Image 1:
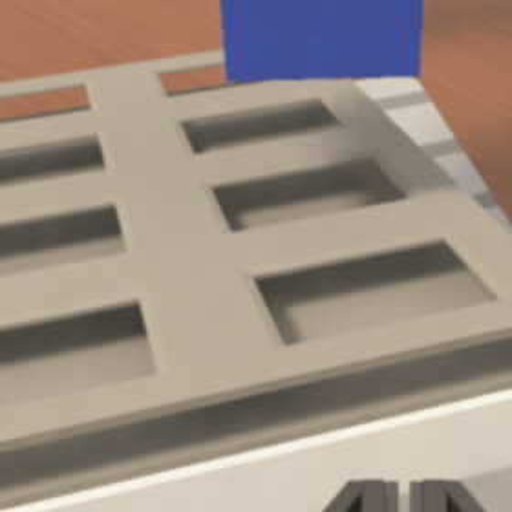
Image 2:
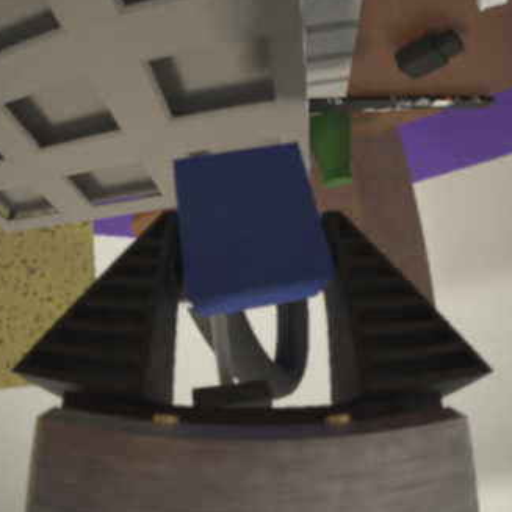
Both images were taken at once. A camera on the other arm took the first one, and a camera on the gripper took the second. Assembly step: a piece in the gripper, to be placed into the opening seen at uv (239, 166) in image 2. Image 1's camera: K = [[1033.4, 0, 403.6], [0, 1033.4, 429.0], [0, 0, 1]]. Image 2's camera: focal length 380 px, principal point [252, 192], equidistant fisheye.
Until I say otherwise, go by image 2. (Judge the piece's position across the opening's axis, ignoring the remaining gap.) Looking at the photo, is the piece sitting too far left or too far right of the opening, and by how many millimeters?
Too far left, 1 mm
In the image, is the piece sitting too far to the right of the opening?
No
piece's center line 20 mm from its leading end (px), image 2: [247, 229]
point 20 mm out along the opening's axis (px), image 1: [361, 183]
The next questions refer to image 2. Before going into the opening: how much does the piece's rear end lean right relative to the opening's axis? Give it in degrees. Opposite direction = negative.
+5
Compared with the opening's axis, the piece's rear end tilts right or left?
right
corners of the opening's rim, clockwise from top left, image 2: [188, 154], [281, 138], [285, 177], [204, 190]
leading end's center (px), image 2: [236, 173]
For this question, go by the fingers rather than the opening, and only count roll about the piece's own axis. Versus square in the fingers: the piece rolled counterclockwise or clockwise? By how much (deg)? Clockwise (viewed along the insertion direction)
1° clockwise
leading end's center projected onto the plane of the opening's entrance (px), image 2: [230, 104]
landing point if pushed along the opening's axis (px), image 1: [333, 203]
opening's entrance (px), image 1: [370, 282]
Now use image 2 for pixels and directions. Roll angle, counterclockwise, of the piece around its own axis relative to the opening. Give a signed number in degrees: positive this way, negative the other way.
-9
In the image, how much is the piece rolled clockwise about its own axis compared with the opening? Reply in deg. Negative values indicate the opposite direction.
+9
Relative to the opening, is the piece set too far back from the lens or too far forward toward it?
Too far forward toward the lens, 41 mm.
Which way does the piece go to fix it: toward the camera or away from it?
Away from the camera, 41 mm.
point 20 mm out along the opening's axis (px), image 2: [243, 203]
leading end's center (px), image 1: [317, 56]
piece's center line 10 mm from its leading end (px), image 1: [316, 5]
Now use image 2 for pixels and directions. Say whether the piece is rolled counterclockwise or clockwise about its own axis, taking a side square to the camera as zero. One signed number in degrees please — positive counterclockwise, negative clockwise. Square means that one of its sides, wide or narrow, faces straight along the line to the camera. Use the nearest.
-4
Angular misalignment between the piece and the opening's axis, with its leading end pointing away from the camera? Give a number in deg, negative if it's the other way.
-4
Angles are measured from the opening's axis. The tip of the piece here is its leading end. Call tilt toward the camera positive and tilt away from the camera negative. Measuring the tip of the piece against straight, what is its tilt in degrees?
+4°
